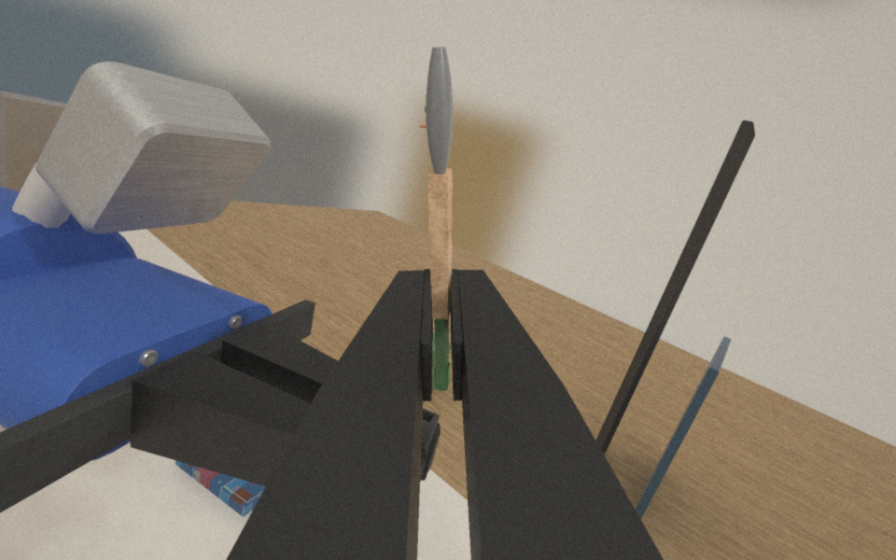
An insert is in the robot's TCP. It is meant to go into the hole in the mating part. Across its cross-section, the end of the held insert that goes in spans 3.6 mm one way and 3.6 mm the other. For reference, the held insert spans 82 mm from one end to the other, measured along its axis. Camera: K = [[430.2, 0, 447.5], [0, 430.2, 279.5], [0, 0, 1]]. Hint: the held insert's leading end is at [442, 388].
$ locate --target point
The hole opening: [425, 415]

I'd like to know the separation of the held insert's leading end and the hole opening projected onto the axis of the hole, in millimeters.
12
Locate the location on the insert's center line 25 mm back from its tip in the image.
[441, 314]
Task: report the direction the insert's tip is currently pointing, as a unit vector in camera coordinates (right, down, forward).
[0.00, 0.85, 0.52]
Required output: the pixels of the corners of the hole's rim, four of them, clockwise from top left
[421, 409], [434, 414], [429, 422], [416, 416]
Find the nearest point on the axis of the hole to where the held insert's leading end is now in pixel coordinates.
[436, 381]
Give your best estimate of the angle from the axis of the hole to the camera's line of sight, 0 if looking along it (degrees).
56
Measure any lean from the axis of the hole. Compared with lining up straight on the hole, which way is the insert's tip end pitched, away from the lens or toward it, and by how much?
Away from the lens, 16°
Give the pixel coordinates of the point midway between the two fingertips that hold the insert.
[441, 295]
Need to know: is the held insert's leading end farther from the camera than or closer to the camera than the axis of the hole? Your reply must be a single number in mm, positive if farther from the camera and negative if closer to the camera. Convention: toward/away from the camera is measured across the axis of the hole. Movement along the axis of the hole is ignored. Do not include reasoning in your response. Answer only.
-3
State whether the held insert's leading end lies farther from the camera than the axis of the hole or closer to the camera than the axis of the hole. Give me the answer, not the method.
Closer
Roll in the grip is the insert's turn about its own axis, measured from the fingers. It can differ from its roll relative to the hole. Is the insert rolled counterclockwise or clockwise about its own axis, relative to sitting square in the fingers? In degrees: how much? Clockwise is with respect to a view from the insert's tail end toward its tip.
Hard to tell from this view: probably between 35° clockwise and 3° clockwise. A closer look or another angle would help.
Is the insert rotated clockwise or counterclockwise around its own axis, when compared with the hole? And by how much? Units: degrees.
Can't tell exactly from this view: probably between 14° clockwise and 18° counterclockwise. A closer look or another angle would help.
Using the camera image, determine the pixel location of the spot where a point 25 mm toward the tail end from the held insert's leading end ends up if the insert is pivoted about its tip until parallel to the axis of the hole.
[467, 305]
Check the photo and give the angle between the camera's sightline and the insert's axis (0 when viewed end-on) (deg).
44
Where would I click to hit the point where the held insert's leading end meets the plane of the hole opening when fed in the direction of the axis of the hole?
[431, 424]
